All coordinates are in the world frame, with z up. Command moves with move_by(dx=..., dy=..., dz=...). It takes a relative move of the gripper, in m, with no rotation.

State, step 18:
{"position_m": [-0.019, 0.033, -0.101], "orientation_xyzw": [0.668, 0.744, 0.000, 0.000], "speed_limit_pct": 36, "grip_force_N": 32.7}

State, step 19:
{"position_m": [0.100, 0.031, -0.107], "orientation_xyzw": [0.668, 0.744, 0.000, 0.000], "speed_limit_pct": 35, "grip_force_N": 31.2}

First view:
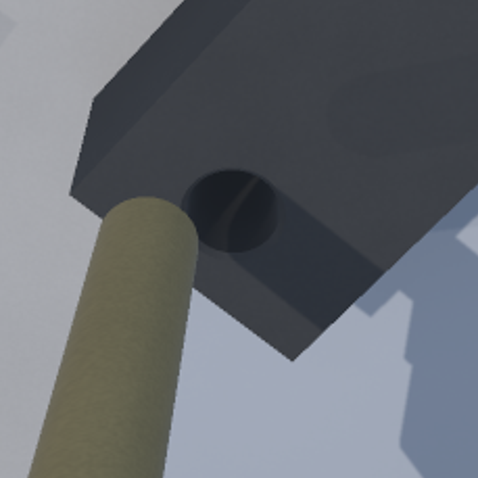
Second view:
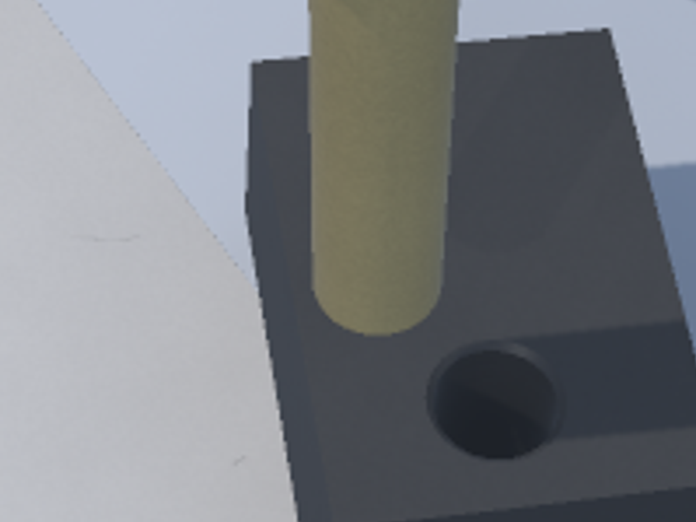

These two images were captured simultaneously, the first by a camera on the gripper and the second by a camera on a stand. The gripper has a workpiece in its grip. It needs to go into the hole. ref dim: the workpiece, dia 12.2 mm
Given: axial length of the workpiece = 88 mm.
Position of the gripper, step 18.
[-0.019, 0.033, -0.101]
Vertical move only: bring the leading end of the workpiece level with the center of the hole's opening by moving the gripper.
move_by(dx=0.000, dy=0.000, dz=-0.023)
